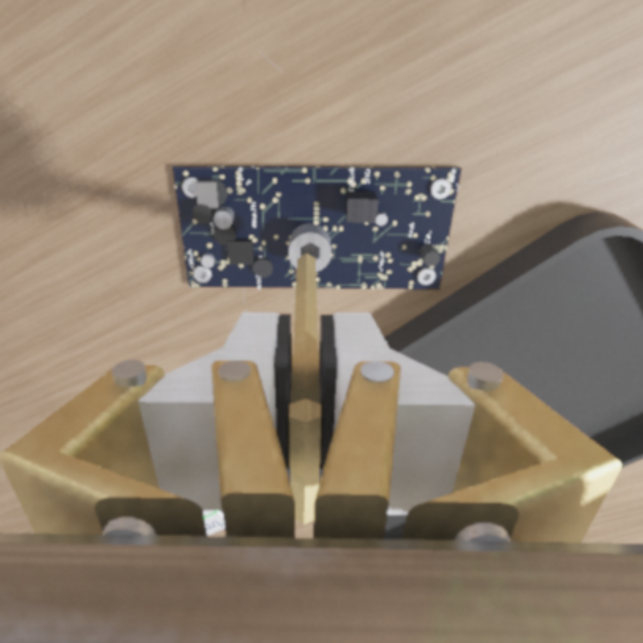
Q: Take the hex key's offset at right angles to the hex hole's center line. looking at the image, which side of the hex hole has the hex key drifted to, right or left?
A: left
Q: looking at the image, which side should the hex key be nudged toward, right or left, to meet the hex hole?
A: right
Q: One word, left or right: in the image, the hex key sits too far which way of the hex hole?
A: left
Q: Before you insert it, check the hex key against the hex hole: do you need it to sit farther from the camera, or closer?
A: Farther
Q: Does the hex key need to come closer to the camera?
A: No.
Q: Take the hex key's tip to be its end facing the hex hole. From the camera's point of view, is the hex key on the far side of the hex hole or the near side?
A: The near side
